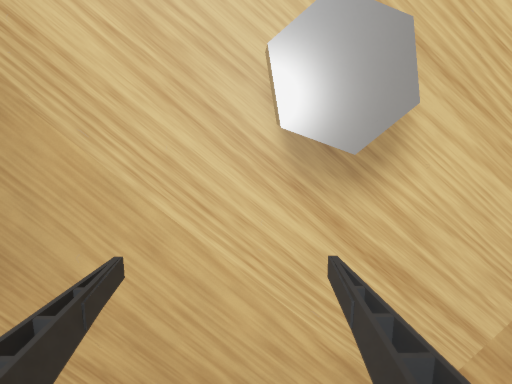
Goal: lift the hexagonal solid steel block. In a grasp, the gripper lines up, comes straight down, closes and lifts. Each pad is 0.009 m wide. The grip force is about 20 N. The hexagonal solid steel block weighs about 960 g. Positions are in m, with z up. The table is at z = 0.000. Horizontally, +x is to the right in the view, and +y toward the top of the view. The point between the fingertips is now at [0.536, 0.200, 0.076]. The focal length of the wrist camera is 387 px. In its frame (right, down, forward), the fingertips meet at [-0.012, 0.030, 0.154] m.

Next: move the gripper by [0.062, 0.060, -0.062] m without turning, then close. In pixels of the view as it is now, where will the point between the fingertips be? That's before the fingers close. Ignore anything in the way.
[349, 110]

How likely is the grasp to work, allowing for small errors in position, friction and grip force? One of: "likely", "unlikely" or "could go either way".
could go either way

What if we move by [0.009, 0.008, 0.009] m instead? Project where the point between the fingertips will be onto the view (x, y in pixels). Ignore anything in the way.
[248, 255]

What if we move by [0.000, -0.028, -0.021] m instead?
[230, 304]

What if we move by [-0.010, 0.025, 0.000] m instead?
[199, 205]

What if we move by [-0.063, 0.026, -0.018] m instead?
[80, 194]
